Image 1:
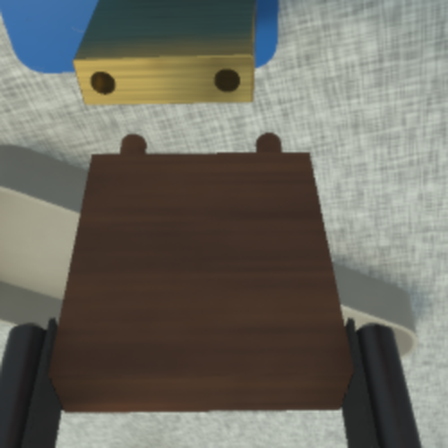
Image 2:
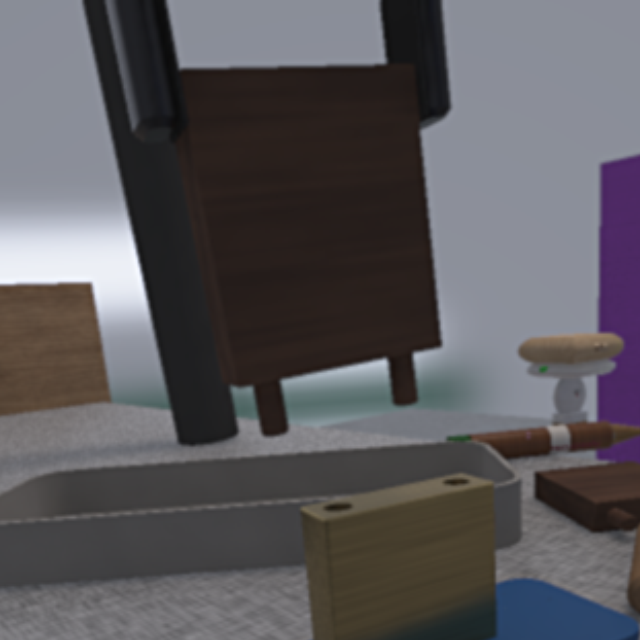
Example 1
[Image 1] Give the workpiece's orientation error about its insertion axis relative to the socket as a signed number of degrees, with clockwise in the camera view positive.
4°
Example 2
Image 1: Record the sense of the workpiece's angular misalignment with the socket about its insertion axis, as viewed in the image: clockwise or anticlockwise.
clockwise
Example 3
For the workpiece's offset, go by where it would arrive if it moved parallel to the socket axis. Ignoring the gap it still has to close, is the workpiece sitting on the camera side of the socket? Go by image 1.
No
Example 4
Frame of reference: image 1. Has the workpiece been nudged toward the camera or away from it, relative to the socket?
Away from it
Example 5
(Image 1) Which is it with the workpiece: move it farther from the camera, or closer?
Move it closer to the camera, 2.2 mm.
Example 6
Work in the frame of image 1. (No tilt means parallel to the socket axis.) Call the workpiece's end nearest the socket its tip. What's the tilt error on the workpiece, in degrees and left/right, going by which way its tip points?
5° left
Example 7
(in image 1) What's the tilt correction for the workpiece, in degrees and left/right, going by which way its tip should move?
5° right
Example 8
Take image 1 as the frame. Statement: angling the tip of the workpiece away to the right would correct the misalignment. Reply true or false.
true
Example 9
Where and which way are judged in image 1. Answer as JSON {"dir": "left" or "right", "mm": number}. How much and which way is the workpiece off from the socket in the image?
{"dir": "right", "mm": 13.1}
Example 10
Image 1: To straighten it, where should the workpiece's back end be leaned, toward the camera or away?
It should be leaned away from the camera.
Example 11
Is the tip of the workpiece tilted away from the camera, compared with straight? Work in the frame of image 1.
Yes
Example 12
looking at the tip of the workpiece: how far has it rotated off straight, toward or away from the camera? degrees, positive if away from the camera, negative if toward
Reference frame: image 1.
+2°
